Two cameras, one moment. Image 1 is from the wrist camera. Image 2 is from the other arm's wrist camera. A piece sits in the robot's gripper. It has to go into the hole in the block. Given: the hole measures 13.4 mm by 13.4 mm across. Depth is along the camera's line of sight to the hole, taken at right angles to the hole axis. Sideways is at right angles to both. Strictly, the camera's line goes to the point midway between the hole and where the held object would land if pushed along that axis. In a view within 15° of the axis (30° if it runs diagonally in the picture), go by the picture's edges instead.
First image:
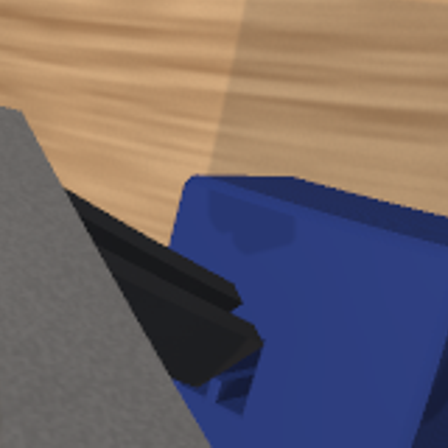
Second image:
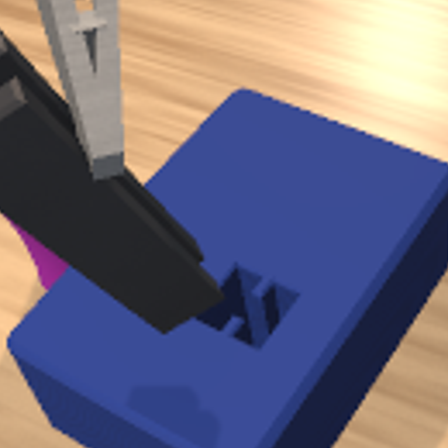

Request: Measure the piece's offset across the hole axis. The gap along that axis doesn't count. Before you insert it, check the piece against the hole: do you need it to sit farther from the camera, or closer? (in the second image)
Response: Farther
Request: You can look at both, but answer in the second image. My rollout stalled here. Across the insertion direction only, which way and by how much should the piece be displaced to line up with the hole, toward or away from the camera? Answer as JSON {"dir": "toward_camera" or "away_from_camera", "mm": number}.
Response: {"dir": "away_from_camera", "mm": 2}
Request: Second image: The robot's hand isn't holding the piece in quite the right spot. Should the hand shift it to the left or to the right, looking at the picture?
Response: It should shift it to the right.
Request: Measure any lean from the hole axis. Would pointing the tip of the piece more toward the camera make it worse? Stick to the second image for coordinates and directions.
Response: No
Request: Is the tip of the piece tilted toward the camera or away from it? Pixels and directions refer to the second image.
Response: away
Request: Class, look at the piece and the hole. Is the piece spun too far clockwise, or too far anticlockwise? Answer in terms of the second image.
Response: clockwise
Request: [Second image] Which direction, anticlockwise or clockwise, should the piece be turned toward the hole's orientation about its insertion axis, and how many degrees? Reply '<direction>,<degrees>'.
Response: anticlockwise,34
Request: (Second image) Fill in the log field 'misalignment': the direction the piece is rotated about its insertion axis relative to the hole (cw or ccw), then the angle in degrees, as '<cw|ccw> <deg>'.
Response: cw 34
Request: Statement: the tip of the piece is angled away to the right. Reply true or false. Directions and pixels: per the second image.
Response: true
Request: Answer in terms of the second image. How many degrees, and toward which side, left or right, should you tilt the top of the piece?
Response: 15 degrees, right
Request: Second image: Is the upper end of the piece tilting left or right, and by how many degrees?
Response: Left, 15 degrees
